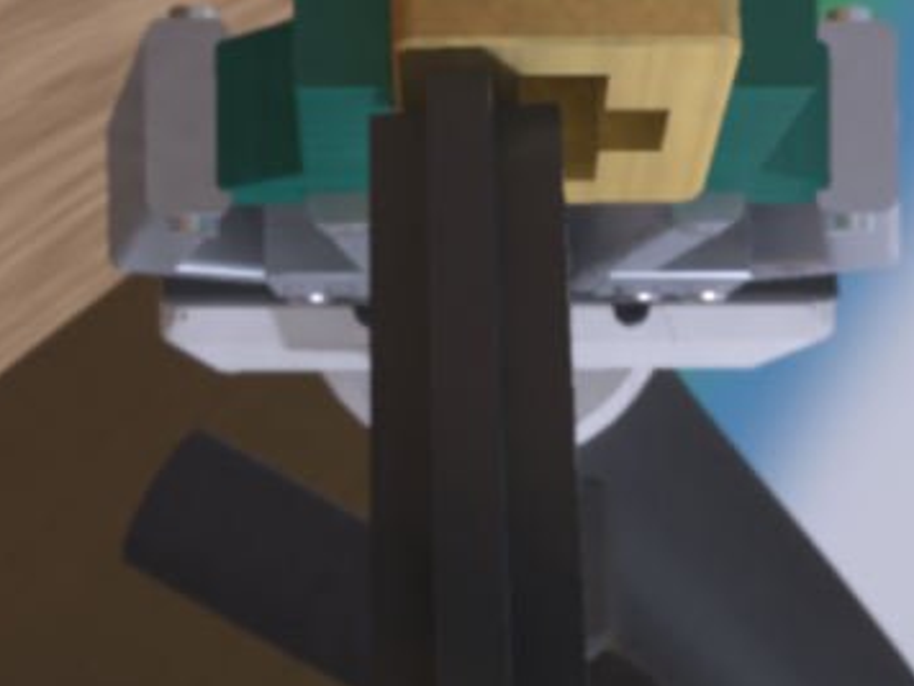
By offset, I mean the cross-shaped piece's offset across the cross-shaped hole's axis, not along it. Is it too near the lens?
Yes
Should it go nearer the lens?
No
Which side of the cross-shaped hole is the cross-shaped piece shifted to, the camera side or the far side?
The camera side, 2 mm.
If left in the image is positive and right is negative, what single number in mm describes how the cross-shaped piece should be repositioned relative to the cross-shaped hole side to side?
-6 mm
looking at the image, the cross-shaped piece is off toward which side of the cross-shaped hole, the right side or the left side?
the left side
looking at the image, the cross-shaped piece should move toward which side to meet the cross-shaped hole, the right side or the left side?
the right side
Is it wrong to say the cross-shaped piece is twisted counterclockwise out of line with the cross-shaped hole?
No
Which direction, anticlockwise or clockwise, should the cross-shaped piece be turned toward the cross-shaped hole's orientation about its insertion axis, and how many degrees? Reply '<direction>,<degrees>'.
clockwise,5
